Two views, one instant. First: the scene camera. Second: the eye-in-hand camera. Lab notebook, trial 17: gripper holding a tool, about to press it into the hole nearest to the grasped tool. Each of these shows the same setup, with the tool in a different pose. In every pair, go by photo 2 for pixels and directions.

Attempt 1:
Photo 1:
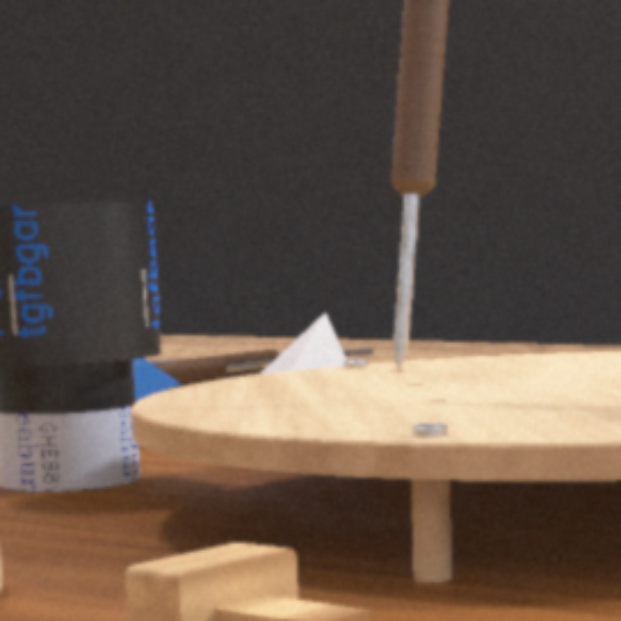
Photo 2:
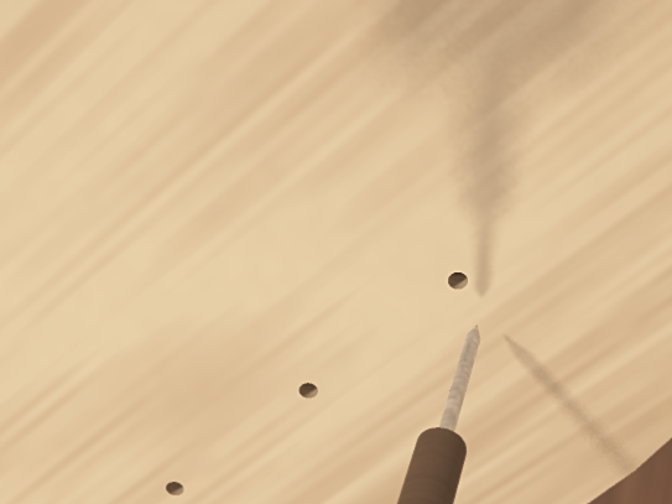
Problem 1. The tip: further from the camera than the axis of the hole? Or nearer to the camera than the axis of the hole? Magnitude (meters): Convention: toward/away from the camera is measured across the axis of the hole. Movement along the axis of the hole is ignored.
Further, 0.0054 m

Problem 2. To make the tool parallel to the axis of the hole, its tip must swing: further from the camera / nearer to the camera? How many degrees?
0 deg

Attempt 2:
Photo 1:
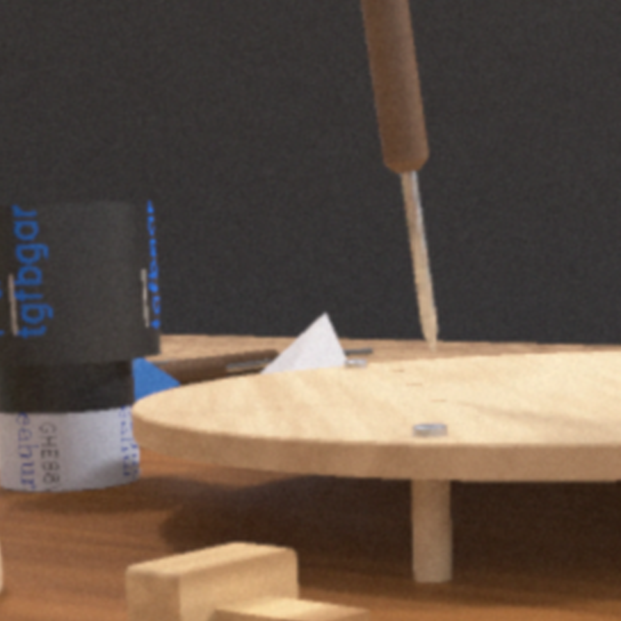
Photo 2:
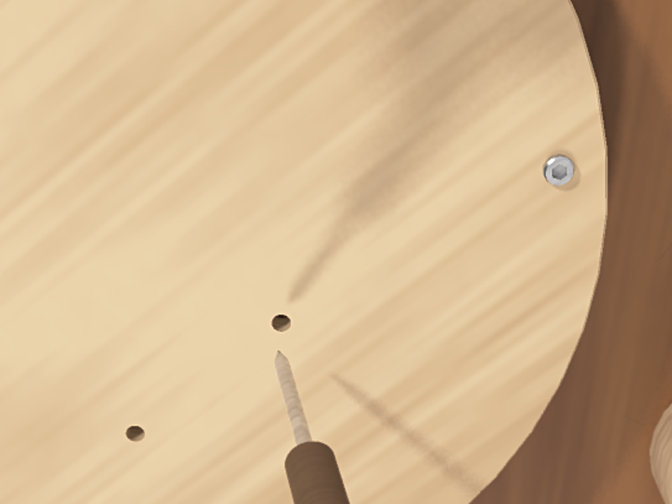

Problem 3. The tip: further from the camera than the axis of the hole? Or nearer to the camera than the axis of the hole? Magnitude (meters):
Further, 0.0009 m

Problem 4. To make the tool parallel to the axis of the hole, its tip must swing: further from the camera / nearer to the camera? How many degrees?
Further, 1 deg

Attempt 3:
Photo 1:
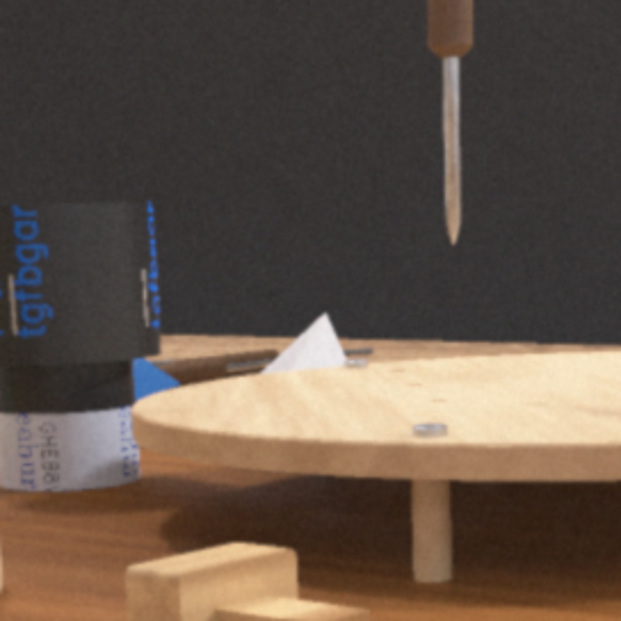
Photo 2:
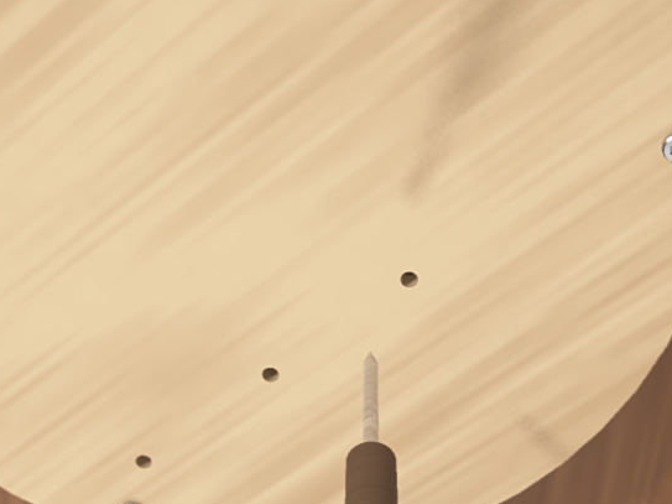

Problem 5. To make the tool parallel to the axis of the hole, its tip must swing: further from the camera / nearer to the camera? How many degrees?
Nearer, 2 deg
